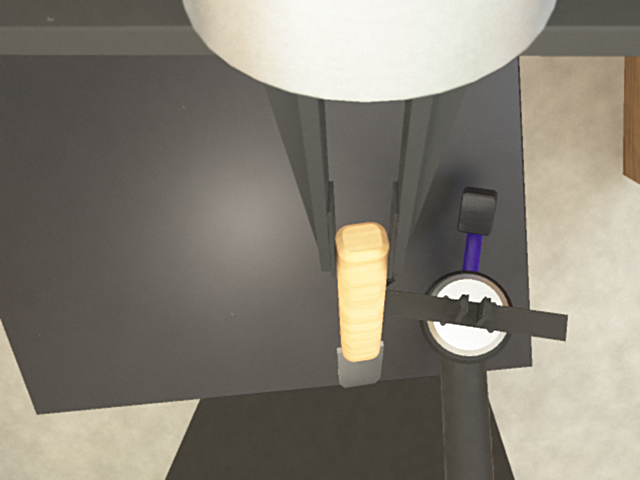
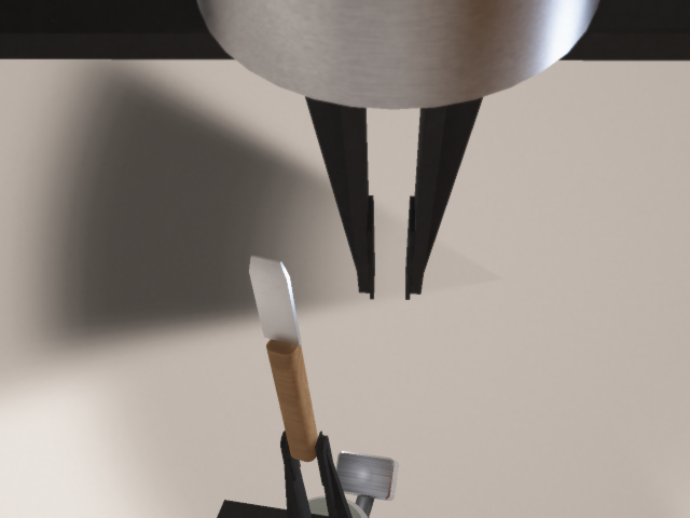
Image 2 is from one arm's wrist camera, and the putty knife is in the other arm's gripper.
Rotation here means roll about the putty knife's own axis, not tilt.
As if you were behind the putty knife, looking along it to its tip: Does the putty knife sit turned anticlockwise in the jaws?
yes
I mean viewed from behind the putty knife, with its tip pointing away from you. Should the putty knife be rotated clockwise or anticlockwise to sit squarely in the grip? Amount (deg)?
11° clockwise
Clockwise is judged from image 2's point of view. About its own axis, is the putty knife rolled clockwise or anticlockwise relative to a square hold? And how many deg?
11° clockwise
